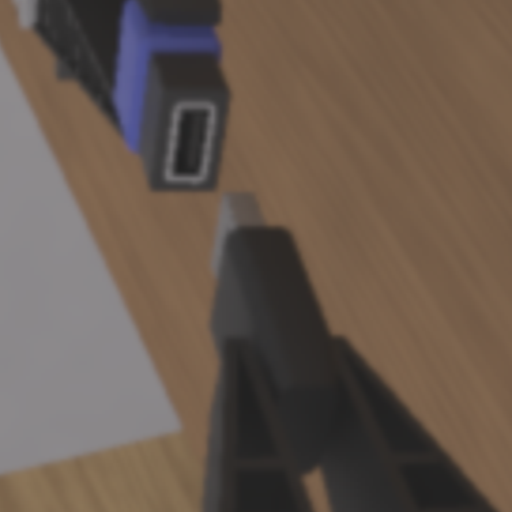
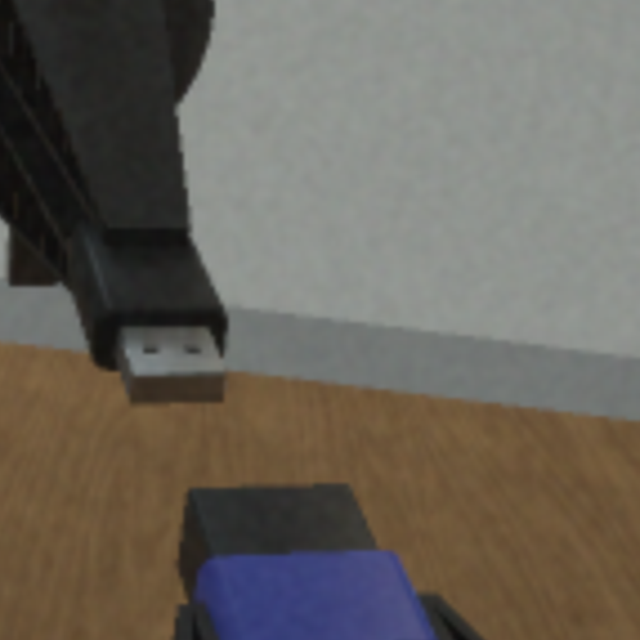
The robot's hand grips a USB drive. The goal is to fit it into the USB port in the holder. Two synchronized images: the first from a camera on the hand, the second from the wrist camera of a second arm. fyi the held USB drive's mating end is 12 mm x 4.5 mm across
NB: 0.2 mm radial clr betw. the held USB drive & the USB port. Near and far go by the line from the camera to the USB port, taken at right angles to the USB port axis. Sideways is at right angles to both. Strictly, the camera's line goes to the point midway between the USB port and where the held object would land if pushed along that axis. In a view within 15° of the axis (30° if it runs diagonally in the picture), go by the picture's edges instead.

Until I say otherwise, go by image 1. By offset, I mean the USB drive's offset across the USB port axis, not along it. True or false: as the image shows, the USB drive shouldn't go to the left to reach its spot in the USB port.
False
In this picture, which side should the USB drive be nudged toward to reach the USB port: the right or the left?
It should be nudged toward the left.
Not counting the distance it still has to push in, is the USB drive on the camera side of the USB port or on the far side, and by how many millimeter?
On the camera side, 3.5 mm.
